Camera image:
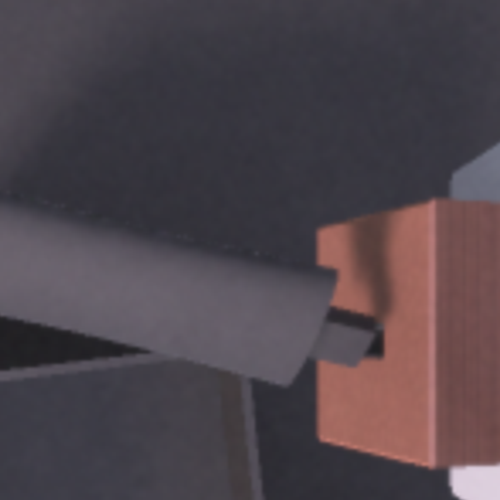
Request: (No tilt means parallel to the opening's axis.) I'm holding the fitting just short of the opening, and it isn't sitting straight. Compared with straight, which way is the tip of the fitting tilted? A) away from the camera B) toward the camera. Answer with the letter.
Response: B
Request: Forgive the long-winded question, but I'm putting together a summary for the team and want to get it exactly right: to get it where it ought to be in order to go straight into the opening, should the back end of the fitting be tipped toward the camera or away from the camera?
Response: Toward
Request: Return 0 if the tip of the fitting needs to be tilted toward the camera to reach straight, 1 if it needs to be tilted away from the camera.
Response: 1
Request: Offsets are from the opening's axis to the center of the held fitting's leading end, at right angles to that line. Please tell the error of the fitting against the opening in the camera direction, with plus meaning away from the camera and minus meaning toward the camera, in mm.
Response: -3.1 mm
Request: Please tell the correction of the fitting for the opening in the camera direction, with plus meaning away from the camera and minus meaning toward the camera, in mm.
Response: +3.1 mm
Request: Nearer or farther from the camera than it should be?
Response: nearer
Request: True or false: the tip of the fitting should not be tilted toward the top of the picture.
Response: False
